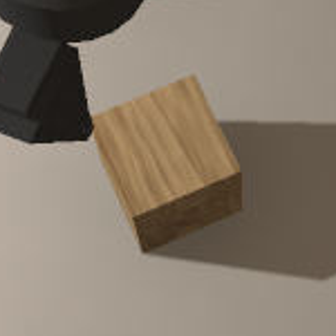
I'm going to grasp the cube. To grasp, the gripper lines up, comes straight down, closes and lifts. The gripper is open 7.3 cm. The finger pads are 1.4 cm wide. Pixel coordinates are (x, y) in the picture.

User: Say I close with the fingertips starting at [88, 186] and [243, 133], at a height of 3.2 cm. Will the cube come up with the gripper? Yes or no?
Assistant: Yes
